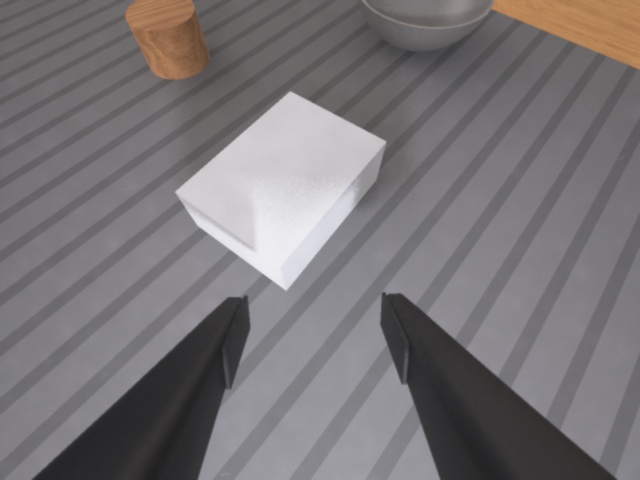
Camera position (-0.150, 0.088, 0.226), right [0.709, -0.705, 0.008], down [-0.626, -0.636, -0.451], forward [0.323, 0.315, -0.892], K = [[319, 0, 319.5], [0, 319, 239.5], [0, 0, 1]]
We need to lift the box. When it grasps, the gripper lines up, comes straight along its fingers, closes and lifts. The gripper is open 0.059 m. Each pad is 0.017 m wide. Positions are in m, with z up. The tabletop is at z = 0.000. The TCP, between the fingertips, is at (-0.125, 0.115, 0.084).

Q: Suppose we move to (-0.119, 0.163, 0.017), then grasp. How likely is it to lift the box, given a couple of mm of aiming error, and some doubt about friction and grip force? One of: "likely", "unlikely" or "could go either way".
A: unlikely
